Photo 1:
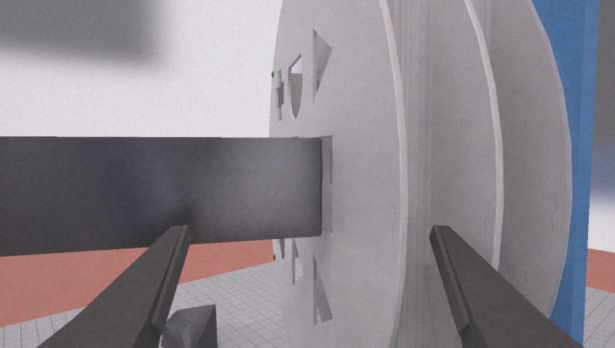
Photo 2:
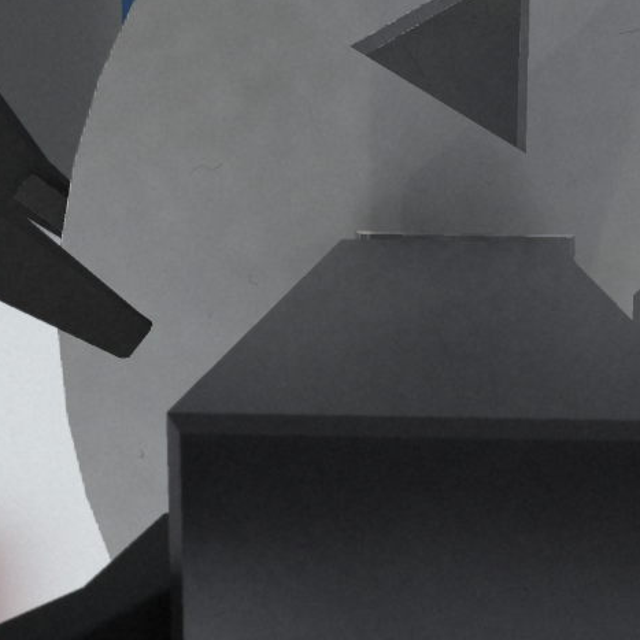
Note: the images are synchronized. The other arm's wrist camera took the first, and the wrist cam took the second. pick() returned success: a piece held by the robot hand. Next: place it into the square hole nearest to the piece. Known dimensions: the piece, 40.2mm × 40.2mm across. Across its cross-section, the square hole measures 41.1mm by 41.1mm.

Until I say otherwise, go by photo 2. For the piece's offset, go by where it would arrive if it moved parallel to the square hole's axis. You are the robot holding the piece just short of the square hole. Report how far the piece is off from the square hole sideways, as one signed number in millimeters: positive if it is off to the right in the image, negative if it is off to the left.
-3.2 mm
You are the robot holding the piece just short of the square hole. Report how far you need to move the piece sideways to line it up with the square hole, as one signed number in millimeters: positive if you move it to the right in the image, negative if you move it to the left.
+3.2 mm
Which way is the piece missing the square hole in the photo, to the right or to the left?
It's missing it to the left.
